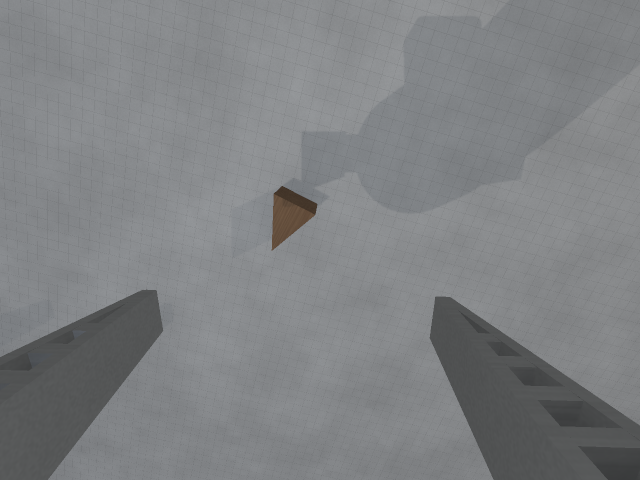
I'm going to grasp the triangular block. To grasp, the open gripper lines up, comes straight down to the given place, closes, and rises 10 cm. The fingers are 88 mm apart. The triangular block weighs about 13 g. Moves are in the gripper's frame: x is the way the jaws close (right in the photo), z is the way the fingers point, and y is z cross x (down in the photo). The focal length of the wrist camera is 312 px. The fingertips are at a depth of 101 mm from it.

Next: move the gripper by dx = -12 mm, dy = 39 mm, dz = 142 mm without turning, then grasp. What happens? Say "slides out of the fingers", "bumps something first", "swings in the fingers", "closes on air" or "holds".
closes on air

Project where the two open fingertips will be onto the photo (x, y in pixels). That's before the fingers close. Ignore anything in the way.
(243, 261) and (354, 263)

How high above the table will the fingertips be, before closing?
13 mm
